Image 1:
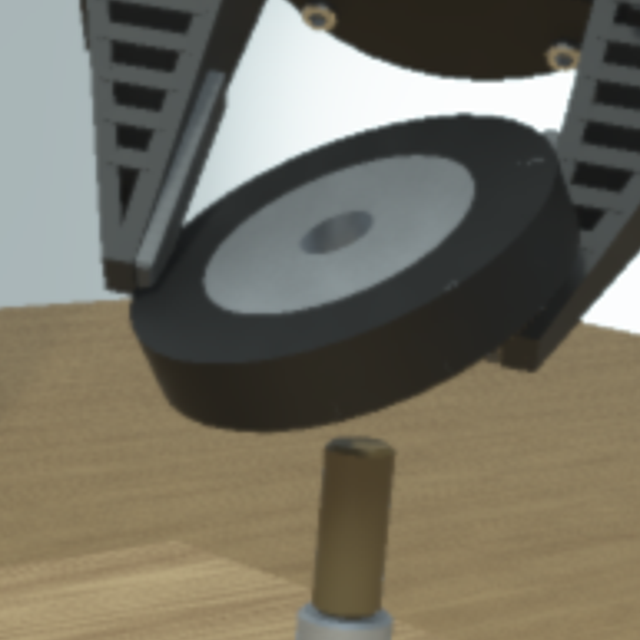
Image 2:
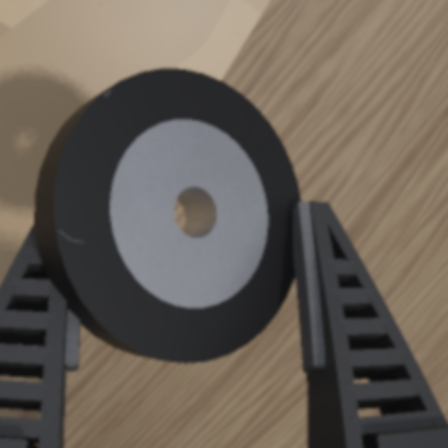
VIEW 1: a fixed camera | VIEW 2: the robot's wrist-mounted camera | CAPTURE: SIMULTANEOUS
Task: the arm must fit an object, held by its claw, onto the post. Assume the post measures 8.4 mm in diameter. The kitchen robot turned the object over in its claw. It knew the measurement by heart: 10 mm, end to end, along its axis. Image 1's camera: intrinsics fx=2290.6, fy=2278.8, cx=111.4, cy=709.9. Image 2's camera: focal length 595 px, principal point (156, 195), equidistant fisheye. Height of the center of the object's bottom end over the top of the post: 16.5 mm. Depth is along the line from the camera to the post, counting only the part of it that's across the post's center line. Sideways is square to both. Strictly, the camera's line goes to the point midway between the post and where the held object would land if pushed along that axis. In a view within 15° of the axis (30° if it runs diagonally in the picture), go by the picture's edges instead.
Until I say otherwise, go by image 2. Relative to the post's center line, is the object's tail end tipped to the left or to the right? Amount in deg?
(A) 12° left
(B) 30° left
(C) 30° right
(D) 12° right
C
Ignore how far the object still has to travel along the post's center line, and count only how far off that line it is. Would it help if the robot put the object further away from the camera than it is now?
Yes
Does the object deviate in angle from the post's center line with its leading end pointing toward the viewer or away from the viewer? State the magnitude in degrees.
away, 8°
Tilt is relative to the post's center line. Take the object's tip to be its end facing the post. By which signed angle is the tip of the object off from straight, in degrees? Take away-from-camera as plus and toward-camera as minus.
+8°
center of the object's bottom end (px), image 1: (365, 305)
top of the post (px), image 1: (360, 443)
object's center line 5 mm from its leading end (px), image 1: (351, 268)
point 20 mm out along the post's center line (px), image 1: (375, 273)
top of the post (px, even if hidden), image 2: (147, 200)
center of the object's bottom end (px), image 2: (165, 218)
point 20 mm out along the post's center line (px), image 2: (165, 231)
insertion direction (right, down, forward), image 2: [-0.17, -0.26, 0.95]
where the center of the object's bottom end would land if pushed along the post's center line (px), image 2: (150, 194)
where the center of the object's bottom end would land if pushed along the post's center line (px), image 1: (353, 444)
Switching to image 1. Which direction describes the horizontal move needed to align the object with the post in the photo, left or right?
Right
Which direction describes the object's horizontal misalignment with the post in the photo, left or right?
Left
